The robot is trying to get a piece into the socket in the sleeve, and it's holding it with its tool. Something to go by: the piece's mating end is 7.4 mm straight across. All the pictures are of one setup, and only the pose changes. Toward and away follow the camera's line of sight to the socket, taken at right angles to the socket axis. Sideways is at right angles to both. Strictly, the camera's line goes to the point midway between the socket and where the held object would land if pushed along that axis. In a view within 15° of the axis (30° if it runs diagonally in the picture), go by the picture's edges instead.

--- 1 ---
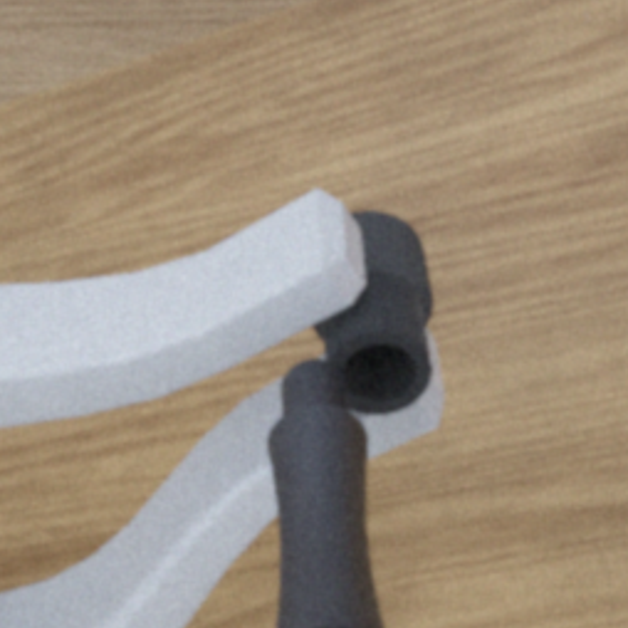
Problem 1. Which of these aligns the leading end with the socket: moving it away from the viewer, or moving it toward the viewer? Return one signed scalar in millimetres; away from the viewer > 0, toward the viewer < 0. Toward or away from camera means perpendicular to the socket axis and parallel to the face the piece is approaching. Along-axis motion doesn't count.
1.1
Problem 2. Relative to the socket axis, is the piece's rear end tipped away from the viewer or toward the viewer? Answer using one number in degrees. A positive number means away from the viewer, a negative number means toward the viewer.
0.0
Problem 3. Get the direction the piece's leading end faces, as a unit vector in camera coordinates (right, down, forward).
[-0.01, -0.69, 0.72]

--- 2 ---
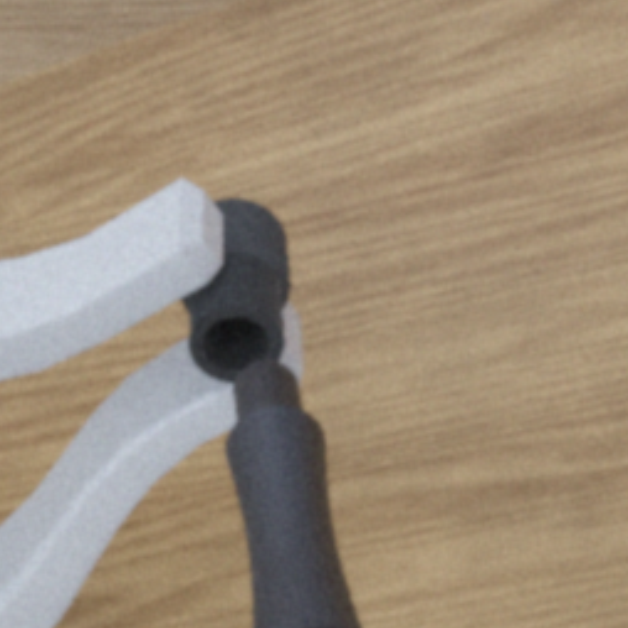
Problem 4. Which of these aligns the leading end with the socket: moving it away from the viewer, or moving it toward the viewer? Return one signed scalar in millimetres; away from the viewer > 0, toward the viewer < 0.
6.8
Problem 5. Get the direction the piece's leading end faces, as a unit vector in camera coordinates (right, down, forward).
[-0.10, -0.69, 0.72]

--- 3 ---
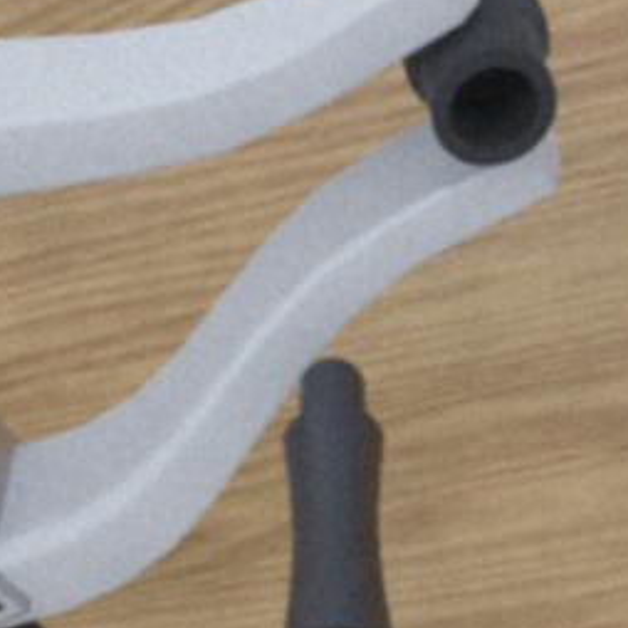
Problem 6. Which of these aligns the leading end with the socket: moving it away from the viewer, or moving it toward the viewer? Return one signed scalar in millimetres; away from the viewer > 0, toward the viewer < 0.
-27.7
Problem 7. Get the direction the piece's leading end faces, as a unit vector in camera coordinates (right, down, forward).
[0.02, -0.69, 0.72]

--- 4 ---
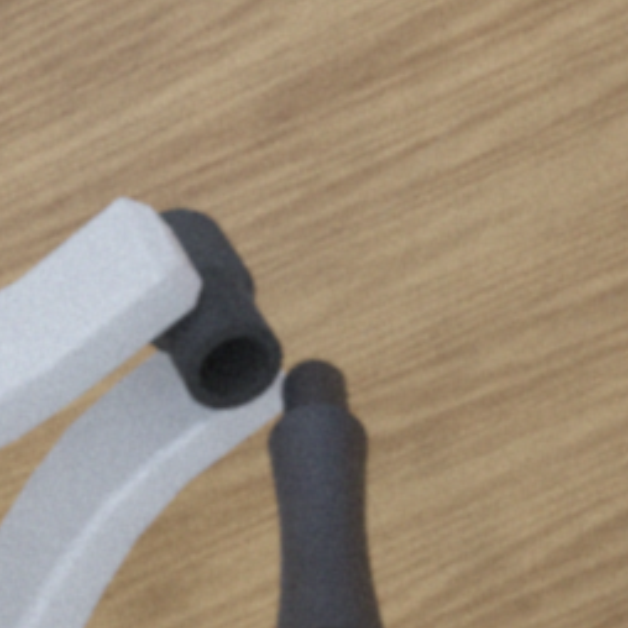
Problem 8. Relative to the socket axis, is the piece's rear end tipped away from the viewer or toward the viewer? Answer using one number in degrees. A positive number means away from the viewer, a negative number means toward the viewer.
-9.8
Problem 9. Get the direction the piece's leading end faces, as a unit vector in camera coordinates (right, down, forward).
[-0.01, -0.69, 0.72]

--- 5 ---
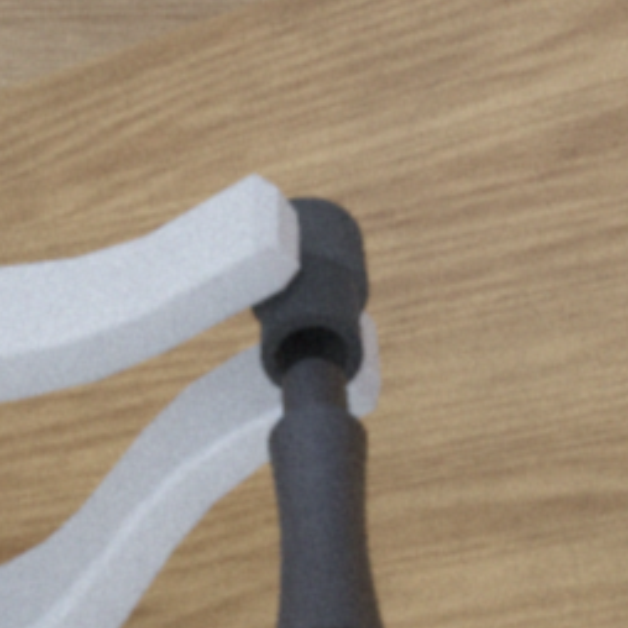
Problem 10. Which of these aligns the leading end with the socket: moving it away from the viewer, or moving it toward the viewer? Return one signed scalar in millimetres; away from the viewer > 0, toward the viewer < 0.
0.0
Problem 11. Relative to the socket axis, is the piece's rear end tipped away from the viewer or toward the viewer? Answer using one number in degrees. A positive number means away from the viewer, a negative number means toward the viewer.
0.0
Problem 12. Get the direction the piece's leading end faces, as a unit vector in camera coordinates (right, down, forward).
[-0.01, -0.69, 0.72]

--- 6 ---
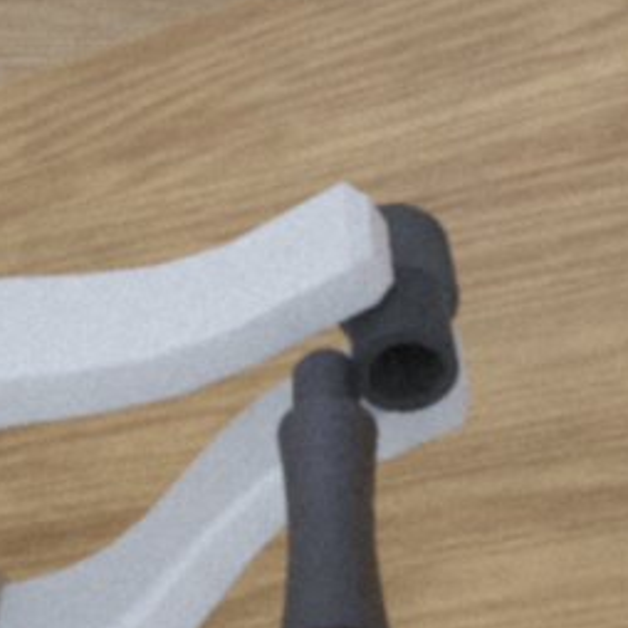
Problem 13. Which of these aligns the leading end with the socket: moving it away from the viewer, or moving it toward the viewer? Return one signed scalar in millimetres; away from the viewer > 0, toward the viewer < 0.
1.8
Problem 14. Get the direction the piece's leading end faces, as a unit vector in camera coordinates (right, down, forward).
[0.01, -0.71, 0.70]

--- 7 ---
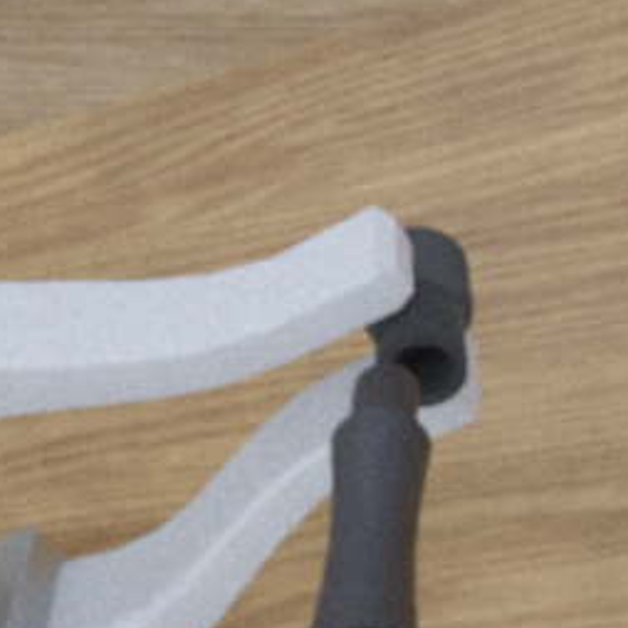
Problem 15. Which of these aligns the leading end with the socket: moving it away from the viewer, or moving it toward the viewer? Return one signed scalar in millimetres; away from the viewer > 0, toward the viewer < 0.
11.9
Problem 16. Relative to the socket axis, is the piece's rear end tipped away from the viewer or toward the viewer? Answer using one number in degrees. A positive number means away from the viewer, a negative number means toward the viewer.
-0.7
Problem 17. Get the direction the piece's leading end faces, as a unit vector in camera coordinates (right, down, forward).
[0.12, -0.68, 0.72]

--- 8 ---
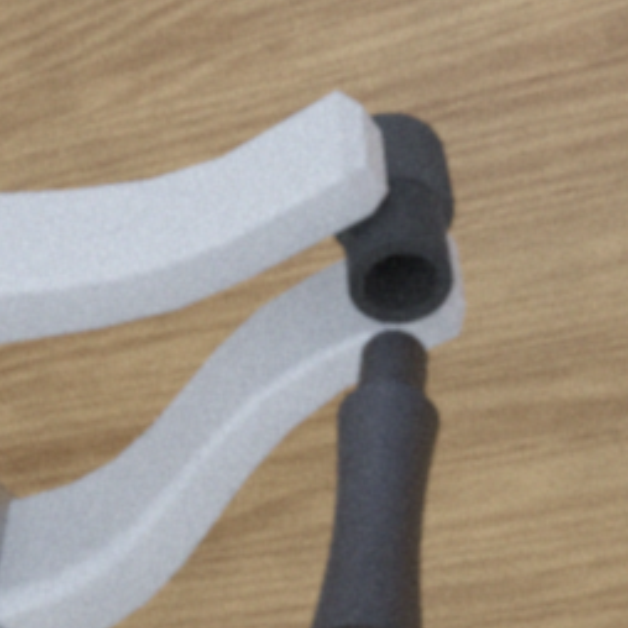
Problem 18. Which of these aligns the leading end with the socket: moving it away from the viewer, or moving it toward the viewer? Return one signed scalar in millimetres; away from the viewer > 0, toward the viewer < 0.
-2.1
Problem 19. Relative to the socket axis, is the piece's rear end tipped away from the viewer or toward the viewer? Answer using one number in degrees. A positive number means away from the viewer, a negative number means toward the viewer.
-1.8
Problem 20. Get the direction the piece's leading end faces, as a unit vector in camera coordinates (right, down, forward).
[0.13, -0.75, 0.65]
